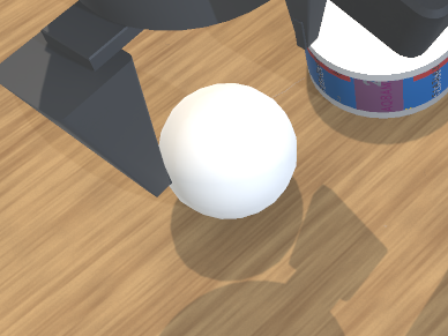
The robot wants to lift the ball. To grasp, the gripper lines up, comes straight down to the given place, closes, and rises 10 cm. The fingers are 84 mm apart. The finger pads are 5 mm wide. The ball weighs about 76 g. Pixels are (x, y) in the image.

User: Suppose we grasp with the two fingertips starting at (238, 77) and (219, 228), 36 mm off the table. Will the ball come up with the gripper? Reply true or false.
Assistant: true
